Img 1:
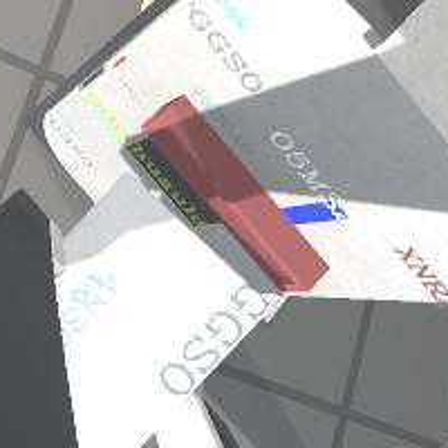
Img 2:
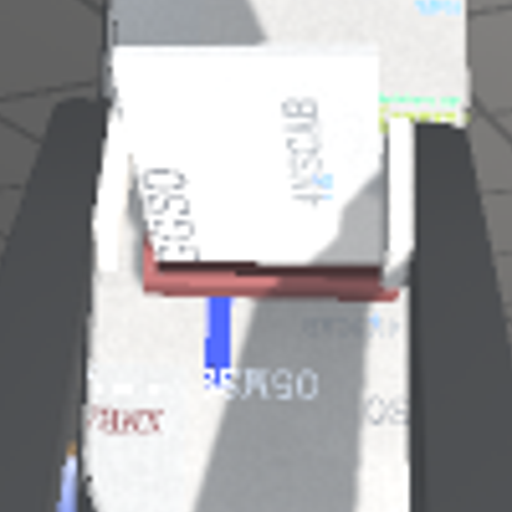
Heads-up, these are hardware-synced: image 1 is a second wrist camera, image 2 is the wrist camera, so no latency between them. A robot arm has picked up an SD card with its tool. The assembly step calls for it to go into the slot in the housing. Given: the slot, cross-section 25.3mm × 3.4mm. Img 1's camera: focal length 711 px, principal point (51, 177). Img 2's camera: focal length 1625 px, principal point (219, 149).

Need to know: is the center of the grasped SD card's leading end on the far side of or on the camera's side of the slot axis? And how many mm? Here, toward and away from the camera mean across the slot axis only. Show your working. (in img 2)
Img 2: leading end at (270, 255), slot at (271, 261)
Img 1: leading end at (200, 238), slot at (222, 208)
Let g be the gap along the axis, d the offset away from img 2's camera, and s the offset to the right in img 2
s ≈ -0.2 mm
In img 2 it looks 0.6 mm out along the axis: 0.29 g + 0.96 d = 0.6
In img 1 it looks 4.5 mm out along the axis: 0.91 g + 0.39 d - 0.16 s = 4.5
Solving: g = 5.3 mm, d = -1.0 mm
Answer: Camera's side, 1.0 mm

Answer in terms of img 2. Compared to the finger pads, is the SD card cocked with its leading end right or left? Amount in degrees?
Right, 7°

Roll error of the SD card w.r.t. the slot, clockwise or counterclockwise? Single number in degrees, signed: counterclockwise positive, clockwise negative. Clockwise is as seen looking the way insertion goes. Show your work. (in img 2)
Across its leading end, its midline runs from (157, 253) to (384, 256)
Matched to the slot, that would run from (157, 257) to (384, 253)
So it's rolled about 2° clockwise
Answer: -2

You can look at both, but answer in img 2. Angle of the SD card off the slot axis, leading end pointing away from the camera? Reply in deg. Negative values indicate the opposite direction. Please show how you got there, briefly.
Leading end at (270, 255)
30 mm back along its center line: (244, 66)
If it were straight, that would be at (280, 157)
The difference has a component of 93.3 px away from the camera
At about 10.36 px/mm, that's 93.3 / 10.36 = 9.0 mm
Its tail end leans asin(9.0 / 30) = 17° that way, so its leading end points towards the camera
Answer: -17
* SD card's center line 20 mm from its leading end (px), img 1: (86, 360)
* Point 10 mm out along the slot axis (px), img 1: (169, 263)
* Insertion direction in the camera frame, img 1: [0.71, -0.65, 0.29]
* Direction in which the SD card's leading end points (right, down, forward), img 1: [0.68, -0.74, -0.03]
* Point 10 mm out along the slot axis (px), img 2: (274, 233)
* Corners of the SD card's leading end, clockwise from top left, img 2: (158, 245), (384, 248), (384, 265), (156, 262)
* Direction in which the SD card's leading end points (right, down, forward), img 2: [0.10, 0.62, 0.77]
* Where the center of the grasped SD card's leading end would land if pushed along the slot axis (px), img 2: (268, 269)
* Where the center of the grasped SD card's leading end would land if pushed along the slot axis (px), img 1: (228, 209)
